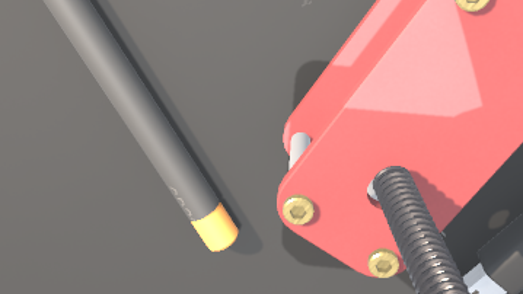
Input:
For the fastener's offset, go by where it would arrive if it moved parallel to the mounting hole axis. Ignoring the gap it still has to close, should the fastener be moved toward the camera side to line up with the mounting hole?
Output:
No

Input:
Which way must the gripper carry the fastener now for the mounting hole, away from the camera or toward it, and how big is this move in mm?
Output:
Away from the camera, 4.0 mm.

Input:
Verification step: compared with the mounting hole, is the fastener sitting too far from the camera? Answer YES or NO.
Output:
NO

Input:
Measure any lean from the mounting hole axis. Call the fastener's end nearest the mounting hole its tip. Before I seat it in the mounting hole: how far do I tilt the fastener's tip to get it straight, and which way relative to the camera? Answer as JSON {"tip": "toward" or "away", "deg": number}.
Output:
{"tip": "away", "deg": 14.7}

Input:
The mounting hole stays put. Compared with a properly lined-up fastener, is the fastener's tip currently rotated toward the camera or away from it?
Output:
The tip is rotated 14.7° toward the camera.

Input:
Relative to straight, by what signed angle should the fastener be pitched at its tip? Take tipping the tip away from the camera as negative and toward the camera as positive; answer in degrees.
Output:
-14.7°

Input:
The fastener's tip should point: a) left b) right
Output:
b

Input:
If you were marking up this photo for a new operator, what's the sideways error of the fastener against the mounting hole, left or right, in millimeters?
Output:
Right, 1.4 mm
